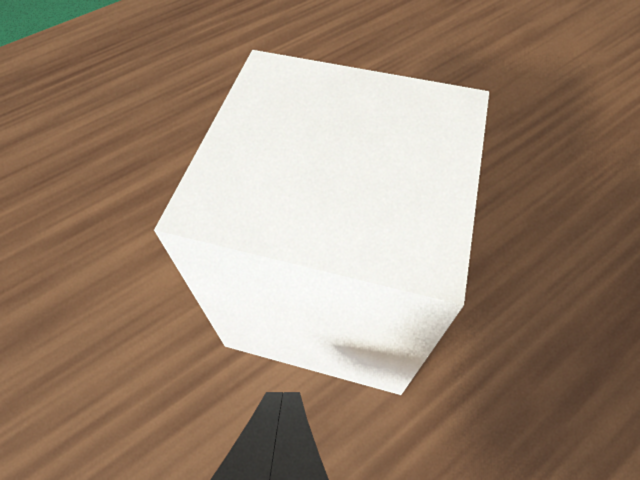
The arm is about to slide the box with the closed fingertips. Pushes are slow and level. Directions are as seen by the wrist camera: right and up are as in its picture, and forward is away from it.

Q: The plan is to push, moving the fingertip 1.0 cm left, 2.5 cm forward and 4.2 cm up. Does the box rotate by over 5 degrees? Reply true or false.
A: true

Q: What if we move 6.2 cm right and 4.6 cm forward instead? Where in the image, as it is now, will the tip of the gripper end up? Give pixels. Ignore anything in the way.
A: (466, 353)

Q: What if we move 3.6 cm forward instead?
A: (292, 361)

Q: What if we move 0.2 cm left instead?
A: (276, 398)

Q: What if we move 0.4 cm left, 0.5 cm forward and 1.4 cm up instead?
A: (271, 340)
